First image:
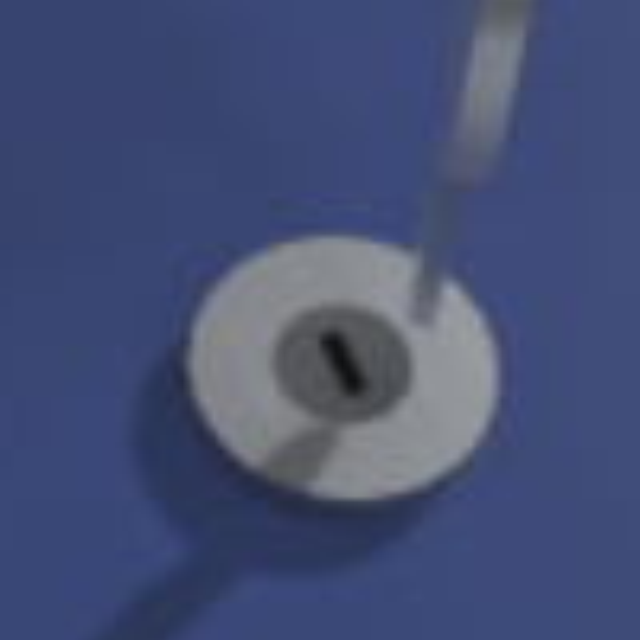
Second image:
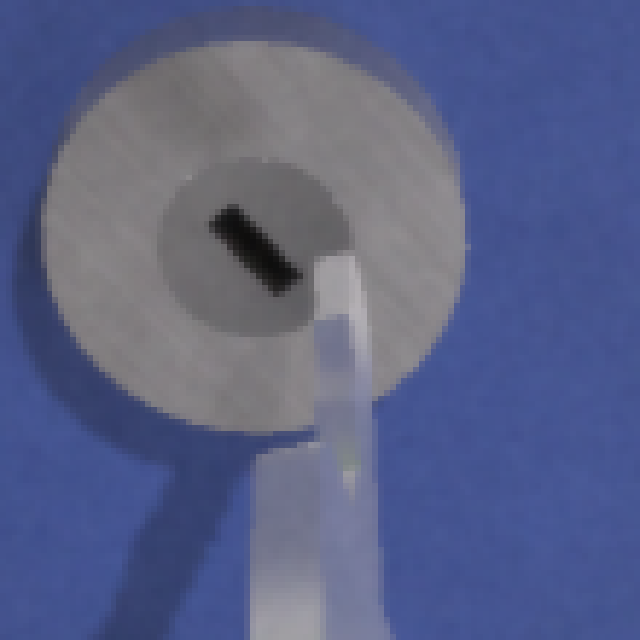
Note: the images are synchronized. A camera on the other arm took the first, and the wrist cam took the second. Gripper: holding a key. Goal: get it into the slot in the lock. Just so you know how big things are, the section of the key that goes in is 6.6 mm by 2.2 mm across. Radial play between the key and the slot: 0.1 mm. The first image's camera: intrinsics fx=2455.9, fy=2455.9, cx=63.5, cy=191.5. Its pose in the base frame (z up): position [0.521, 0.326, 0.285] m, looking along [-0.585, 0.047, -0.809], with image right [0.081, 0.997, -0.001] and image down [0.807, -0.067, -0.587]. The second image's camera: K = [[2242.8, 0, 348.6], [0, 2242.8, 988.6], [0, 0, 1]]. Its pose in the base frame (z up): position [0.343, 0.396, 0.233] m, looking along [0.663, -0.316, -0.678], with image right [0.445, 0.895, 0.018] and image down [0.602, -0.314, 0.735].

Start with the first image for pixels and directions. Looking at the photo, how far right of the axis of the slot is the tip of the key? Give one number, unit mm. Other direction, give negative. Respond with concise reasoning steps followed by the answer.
Leading end at (418,314), slot at (343,363)
Gap along the axis ≈ 7.2 mm
Pushed straight in, it lands at (409,358)
Its miss has a component of 64.2 px right
Scale that way ≈ 11.37 px/mm
Offset = 64.2 / 11.37 = 5.6 mm
So: 5.6
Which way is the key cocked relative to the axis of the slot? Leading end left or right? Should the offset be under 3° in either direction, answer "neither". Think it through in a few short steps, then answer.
Leading end at (418,314)
30 mm back along its center line: (464,100)
If it were straight, that would be at (464,100)
The difference has a component of 0.0 px left
At about 13.21 px/mm, that's 0.0 / 13.21 = 0.0 mm
Its rear end leans asin(0.0 / 30) = 0° that way
So: neither
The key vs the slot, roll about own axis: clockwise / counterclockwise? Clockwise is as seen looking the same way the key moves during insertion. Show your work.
Across its leading end, its midline runs from (406,312) to (431,315)
Matched to the slot, that would run from (407,317) to (430,310)
So it's rolled about 27° clockwise
So: Clockwise
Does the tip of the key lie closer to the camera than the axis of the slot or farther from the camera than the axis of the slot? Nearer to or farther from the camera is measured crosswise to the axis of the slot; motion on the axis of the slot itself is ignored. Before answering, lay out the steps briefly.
The first image: leading end at (418,314), slot at (343,363)
The second image: leading end at (339,269), slot at (255,250)
Let g be the gap along the axis, d the offset away from the first image's camera, and s the offset to the right in the first image
s ≈ 5.6 mm
In the first image it looks 5.3 mm out along the axis: 0.54 g + 0.84 d - 0.02 s = 5.3
In the second image it looks 1.0 mm out along the axis: 0.49 g - 0.86 d - 0.17 s = 1.0
Solving: g = 7.2 mm, d = 1.8 mm
So: Farther
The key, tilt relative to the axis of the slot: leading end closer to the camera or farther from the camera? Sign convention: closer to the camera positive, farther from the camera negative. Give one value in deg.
0
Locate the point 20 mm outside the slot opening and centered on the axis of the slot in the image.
(365,234)
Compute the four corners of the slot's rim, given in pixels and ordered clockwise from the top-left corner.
(316,336), (341,328), (370,390), (345,398)
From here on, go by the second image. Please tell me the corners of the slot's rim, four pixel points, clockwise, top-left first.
(205,224), (233,201), (304,275), (276,297)
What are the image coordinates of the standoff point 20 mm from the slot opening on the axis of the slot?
(251,425)
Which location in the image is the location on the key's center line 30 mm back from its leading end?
(348,566)
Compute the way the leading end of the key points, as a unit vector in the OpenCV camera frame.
[-0.02, -0.73, 0.68]
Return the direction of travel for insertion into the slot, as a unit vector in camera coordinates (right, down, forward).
[-0.02, -0.73, 0.68]
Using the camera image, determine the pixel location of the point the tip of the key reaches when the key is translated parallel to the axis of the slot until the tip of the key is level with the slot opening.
(337,211)
